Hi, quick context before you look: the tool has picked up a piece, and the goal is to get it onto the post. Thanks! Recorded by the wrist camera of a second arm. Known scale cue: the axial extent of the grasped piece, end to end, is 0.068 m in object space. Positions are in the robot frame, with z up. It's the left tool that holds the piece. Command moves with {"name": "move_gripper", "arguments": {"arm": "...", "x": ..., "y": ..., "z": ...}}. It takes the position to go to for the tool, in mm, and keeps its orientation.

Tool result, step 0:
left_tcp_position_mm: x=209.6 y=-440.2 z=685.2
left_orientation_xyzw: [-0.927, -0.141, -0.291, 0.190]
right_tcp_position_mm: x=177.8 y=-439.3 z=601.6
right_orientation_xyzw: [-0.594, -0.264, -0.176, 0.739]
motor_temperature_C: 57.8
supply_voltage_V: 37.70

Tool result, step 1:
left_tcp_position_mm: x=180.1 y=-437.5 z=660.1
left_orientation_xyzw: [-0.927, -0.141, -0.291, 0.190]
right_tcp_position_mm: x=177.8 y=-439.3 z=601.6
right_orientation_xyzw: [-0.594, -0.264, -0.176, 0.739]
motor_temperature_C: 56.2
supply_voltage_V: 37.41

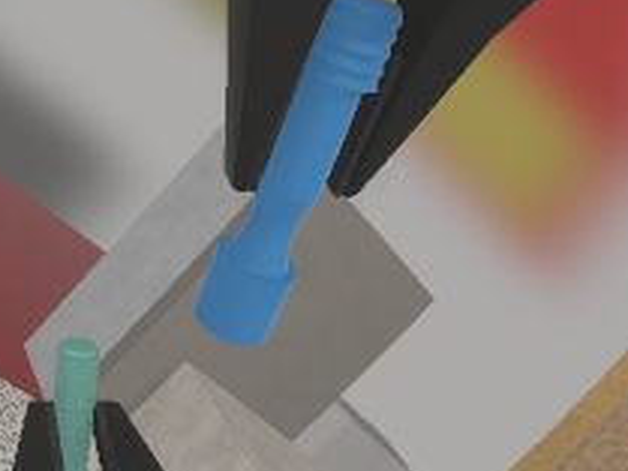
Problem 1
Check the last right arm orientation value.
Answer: [-0.594, -0.264, -0.176, 0.739]

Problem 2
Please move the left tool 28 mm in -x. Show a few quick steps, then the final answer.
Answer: Now at x=180.1 y=-437.5 z=660.1
Move by x=-28.0 y=0.0 z=0.0
x: 180.1 - 28.0 = 152.1
y: -437.5 + 0.0 = -437.5
z: 660.1 + 0.0 = 660.1
Answer: {"name": "move_gripper", "arguments": {"arm": "left", "x": 152.1, "y": -437.5, "z": 660.1}}
